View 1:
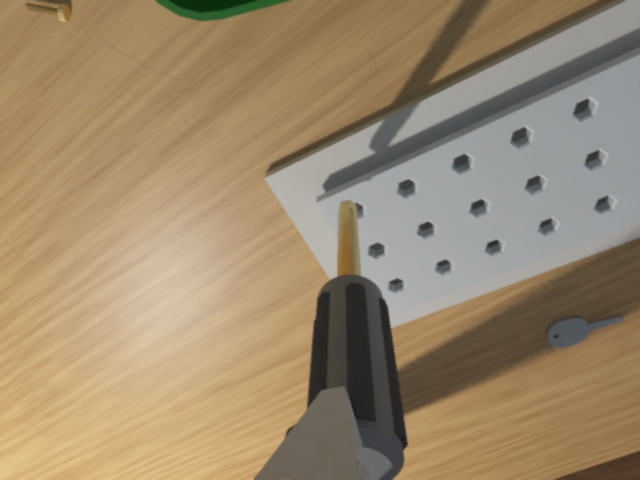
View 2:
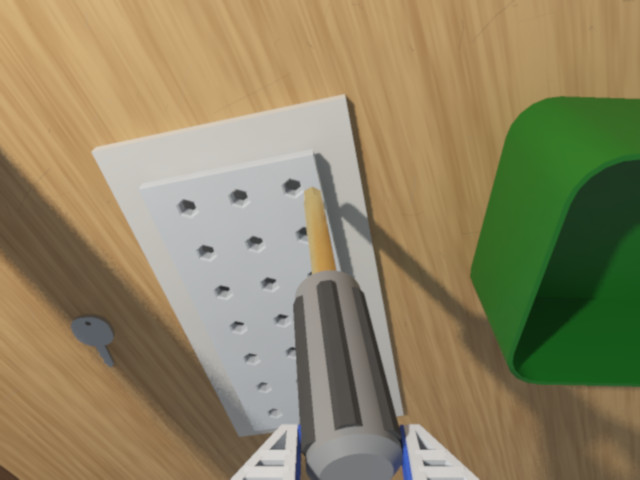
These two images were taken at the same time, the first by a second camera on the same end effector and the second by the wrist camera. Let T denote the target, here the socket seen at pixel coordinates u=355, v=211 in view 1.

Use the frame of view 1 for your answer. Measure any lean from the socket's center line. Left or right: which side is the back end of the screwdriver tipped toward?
Left
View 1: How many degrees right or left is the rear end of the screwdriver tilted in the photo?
2° left.
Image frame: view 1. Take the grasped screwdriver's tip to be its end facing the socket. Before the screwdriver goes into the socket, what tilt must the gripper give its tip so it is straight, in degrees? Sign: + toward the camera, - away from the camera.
+5°
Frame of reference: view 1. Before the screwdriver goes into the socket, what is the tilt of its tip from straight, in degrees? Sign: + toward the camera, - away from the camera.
-5°
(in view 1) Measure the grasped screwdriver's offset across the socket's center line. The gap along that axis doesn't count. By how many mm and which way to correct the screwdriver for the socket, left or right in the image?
4.2 mm right
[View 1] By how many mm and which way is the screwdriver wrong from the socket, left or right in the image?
4.2 mm left
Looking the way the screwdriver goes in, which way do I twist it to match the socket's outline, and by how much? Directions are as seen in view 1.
Counterclockwise, 12°
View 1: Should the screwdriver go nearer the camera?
No
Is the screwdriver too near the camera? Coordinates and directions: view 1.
Yes
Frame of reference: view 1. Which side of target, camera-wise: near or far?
Near.
